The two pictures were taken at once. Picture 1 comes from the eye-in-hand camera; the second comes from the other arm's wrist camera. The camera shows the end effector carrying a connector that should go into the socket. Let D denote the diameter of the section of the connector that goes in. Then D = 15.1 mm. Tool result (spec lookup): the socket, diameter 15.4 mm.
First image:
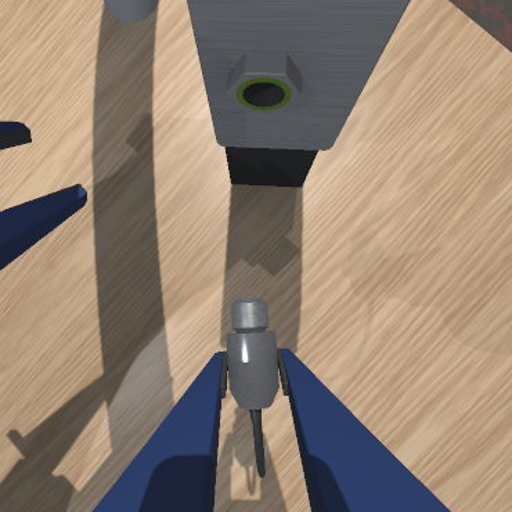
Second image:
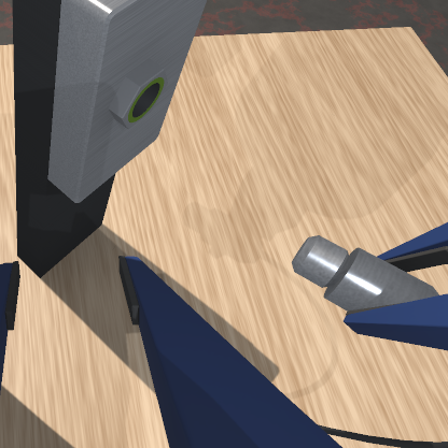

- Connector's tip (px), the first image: (248, 298)
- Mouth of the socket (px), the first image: (263, 95)
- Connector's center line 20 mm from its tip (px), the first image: (251, 347)
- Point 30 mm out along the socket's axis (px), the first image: (257, 178)
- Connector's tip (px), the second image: (300, 250)
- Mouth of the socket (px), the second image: (146, 100)
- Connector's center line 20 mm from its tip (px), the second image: (359, 282)
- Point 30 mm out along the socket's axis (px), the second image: (211, 147)
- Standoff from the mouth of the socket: 73.7 mm
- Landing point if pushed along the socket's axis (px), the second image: (137, 128)
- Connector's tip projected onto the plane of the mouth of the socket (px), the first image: (261, 118)
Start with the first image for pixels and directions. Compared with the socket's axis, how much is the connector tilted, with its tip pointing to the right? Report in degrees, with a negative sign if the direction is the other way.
-8
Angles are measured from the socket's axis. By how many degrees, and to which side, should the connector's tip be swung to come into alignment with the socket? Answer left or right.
8 degrees, right
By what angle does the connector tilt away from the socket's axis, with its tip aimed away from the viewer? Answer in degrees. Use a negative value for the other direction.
4
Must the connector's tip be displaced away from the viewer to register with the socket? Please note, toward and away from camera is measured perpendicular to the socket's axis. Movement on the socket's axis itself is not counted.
No
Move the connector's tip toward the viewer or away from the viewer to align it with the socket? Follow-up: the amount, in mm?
16.3 mm toward
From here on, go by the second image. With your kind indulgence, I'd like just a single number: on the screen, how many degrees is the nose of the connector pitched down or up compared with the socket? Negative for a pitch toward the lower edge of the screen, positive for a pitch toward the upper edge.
-9°
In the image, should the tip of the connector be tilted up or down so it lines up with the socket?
up
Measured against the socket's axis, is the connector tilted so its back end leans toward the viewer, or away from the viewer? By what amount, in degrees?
2° away
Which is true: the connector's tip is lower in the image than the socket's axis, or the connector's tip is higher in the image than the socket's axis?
Lower
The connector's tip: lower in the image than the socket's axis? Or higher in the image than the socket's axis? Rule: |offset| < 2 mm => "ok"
Lower
